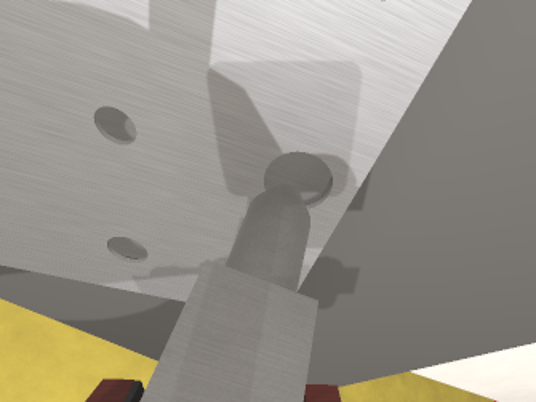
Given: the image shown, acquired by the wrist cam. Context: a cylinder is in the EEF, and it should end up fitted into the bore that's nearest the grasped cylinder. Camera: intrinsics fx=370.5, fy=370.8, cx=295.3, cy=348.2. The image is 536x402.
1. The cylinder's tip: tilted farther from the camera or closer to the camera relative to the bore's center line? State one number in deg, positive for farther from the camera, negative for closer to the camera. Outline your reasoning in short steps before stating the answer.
Tip at (285, 200)
50 mm back along its center line: (258, 286)
If it were straight, that would be at (278, 309)
The difference has a component of 17.8 px closer to the camera
At about 1.78 px/mm, that's 17.8 / 1.78 = 10.0 mm
Its back end leans asin(10.0 / 50) = 12° that way, so its tip points farther from the camera
Answer: 12
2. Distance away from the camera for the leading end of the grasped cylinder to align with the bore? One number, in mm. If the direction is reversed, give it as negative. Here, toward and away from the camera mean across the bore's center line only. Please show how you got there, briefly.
Tip at (285, 200), bore at (298, 183)
Gap along the axis ≈ 11.5 mm
Pushed straight in, it lands at (286, 179)
Its miss has a component of 2.9 px closer to the camera
Scale that way ≈ 2.1 px/mm
Offset = 2.9 / 2.1 = 1.4 mm
Answer: 1.4
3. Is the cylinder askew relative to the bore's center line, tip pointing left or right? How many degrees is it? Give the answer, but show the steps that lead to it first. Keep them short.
Tip at (285, 200)
50 mm back along its center line: (258, 286)
If it were straight, that would be at (278, 309)
The difference has a component of 19.6 px left
At about 3.16 px/mm, that's 19.6 / 3.16 = 6.2 mm
Its back end leans asin(6.2 / 50) = 7° that way, so its tip points right
Answer: Right, 7°
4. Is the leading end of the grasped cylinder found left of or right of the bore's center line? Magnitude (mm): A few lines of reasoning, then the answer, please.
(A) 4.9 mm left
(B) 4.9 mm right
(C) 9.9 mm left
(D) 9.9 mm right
Tip at (285, 200), bore at (298, 183)
Gap along the axis ≈ 11.5 mm
Pushed straight in, it lands at (286, 179)
Its miss has a component of 12.1 px left
Scale that way ≈ 2.47 px/mm
Offset = 12.1 / 2.47 = 4.9 mm
Answer: A
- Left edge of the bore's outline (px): (263, 181)
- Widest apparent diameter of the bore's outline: 69 px
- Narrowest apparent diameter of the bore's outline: 58 px
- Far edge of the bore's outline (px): (296, 210)
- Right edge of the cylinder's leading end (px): (301, 202)
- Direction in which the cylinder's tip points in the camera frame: [0.14, -0.77, 0.62]
